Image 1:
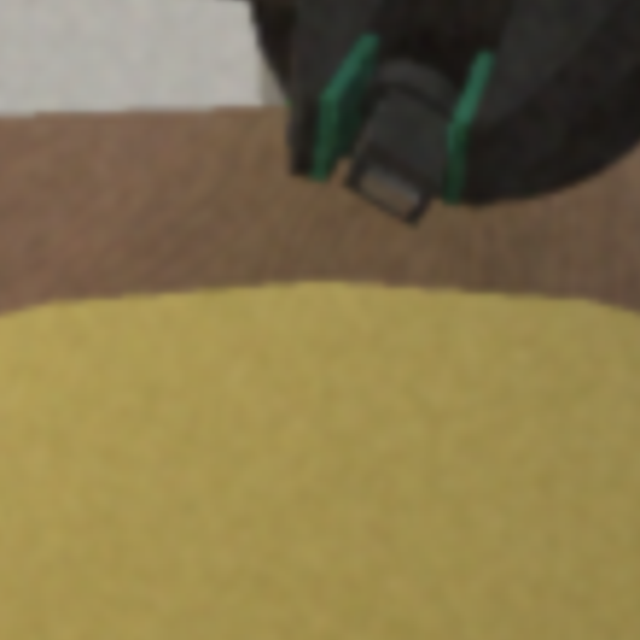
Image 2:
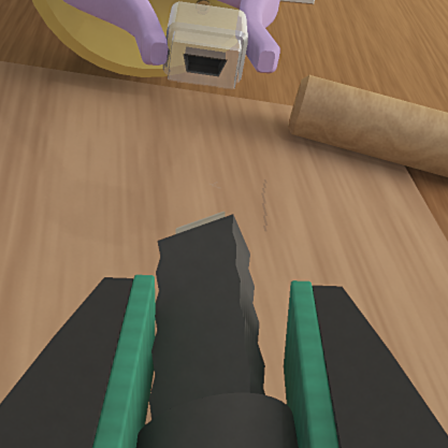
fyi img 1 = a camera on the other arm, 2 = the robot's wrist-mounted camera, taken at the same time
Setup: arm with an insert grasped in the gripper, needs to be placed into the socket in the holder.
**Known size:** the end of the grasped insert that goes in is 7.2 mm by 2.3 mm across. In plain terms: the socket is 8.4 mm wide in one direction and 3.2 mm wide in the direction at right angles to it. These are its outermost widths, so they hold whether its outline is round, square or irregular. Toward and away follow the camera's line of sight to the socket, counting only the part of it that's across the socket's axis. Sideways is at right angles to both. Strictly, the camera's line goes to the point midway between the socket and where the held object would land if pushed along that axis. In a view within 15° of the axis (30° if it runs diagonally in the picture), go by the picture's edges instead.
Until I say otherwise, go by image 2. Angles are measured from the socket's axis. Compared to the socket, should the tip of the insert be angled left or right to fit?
Right.
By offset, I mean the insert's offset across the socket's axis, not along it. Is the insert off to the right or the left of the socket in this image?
The right
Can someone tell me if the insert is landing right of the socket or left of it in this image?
It's landing right of it.
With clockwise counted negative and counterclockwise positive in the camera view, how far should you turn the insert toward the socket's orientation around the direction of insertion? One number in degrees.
-30°
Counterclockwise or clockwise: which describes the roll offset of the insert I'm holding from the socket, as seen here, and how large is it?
Counterclockwise, 30°.
